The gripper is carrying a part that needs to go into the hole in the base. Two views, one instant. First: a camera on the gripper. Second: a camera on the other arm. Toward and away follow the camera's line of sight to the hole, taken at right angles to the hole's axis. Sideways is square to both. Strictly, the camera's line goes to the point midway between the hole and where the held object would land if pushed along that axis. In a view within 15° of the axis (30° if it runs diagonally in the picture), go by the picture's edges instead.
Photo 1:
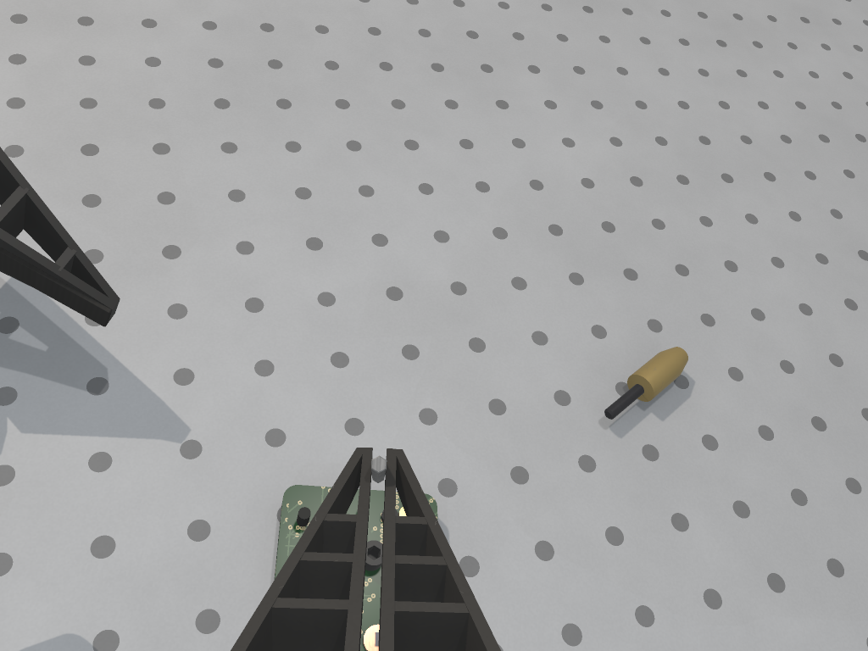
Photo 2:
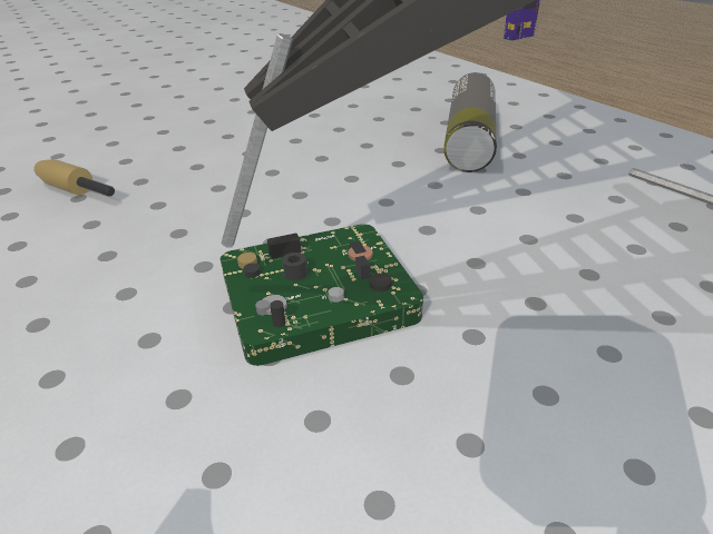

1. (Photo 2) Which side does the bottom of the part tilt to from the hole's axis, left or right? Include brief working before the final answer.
Bottom at (227, 244)
50 mm back along its center line: (278, 60)
If it were straight, that would be at (188, 43)
The difference has a component of 86.7 px right
At about 4.9 px/mm, that's 86.7 / 4.9 = 17.7 mm
Its top leans asin(17.7 / 50) = 21° that way, so its bottom points left
Answer: Left
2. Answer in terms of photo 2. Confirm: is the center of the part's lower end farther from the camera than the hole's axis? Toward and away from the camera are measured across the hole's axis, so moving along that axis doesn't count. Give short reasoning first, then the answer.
Photo 2: bottom at (227, 244), hole at (293, 259)
Photo 1: bottom at (378, 476), hole at (374, 552)
Let g be the gap along the axis, d the offset away from photo 2's camera, and s the offset to the right in photo 2
s ≈ -17.1 mm
In photo 2 it looks 5.7 mm out along the axis: 0.82 g + 0.57 d + 0.04 s = 5.7
In photo 1 it looks -8.4 mm across the axis (right is positive): 0.94 d + 0.33 s = -8.4
Solving: g = 9.8 mm, d = -2.9 mm
Answer: No
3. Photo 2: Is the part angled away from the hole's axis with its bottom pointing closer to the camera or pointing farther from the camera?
Farther
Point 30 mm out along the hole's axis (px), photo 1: (394, 514)
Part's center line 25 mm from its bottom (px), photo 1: (378, 472)
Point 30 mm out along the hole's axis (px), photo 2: (283, 161)
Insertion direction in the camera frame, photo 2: [0.02, 0.81, 0.59]
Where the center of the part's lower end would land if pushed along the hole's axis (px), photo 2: (233, 274)
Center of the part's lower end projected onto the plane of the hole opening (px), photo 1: (372, 490)
